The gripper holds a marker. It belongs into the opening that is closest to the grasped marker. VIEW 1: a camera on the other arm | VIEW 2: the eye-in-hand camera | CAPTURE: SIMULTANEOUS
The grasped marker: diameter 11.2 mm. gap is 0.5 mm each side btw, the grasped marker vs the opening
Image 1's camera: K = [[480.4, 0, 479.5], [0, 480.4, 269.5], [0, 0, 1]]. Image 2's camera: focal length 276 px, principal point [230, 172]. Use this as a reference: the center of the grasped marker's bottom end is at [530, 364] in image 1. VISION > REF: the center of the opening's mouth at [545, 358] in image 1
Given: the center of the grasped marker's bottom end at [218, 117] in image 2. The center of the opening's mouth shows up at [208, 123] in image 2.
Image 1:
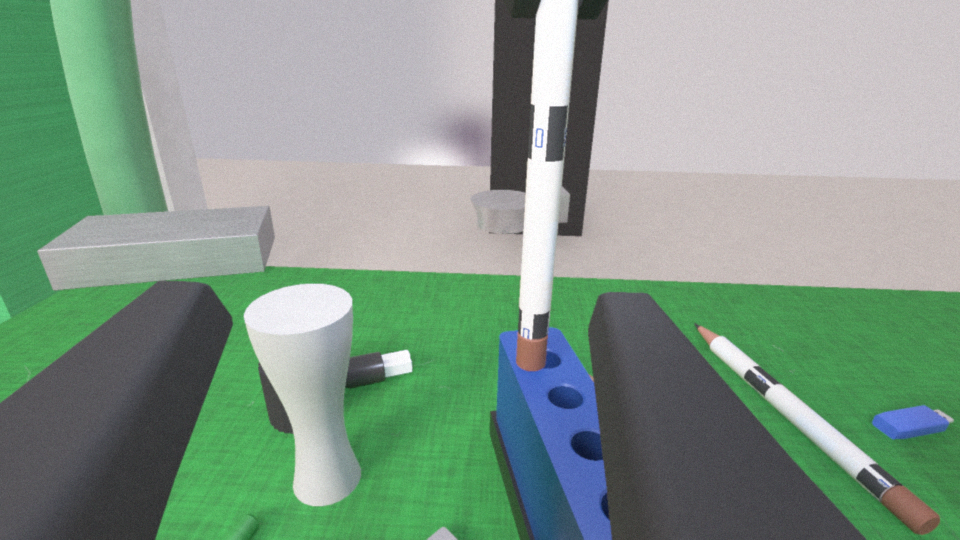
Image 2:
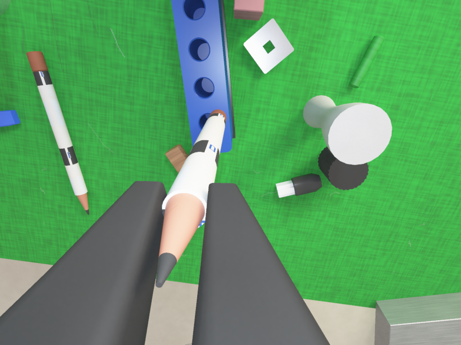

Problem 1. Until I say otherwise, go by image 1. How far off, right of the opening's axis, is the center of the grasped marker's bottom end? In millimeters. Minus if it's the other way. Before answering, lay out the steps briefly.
Leading end at [530, 364], opening at [545, 358]
Gap along the axis ≈ 0.1 mm
Pushed straight in, it lands at [530, 364]
Its miss has a component of 14.3 px left
Scale that way ≈ 2.62 px/mm
Offset = 14.3 / 2.62 = 5.5 mm
Answer: -5.5
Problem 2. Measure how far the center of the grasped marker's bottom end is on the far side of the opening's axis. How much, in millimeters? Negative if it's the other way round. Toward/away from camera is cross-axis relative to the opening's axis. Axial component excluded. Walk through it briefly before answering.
Image 1: leading end at [530, 364], opening at [545, 358]
Image 2: leading end at [218, 117], opening at [208, 123]
Let g be the gap along the axis, d the offset away from image 1's camera, and s the offset to the right in image 1
s ≈ -5.5 mm
In image 1 it looks -3.0 mm out along the axis: 0.82 g + 0.57 d + 0.01 s = -3.0
In image 2 it looks -6.2 mm out along the axis: 0.22 g + 0.95 d + 0.21 s = -6.2
Solving: g = 0.1 mm, d = -5.3 mm
Answer: -5.3
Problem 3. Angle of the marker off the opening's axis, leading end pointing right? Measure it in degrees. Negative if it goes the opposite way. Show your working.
Leading end at [530, 364]
50 mm back along its center line: [539, 242]
If it were straight, that would be at [539, 242]
The difference has a component of 0.0 px left
At about 2.99 px/mm, that's 0.0 / 2.99 = 0.0 mm
Its back end leans asin(0.0 / 50) = 0° that way
Answer: 0
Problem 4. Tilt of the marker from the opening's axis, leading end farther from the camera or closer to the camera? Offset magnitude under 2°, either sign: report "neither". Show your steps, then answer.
If it were straight, the marker would be seen about 54° from end-on
It's seen about 54° from end-on
Its back end leans 54 - 54 = 0°
Answer: neither
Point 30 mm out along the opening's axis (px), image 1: [551, 289]
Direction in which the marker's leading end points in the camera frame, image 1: [-0.02, 0.91, 0.42]
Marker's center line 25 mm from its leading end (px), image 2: [215, 125]
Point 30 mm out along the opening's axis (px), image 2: [203, 133]
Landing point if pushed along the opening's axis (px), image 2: [218, 117]
